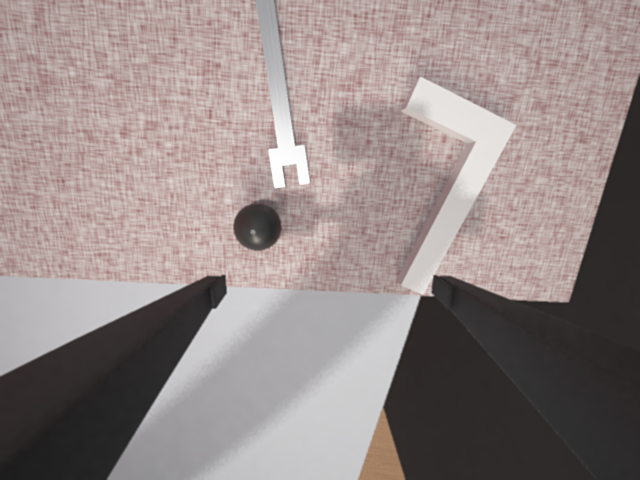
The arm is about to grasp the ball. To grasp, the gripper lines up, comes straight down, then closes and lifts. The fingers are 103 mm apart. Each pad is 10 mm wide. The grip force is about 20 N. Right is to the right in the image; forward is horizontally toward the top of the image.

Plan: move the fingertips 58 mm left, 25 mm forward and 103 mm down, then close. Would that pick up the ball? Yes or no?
No
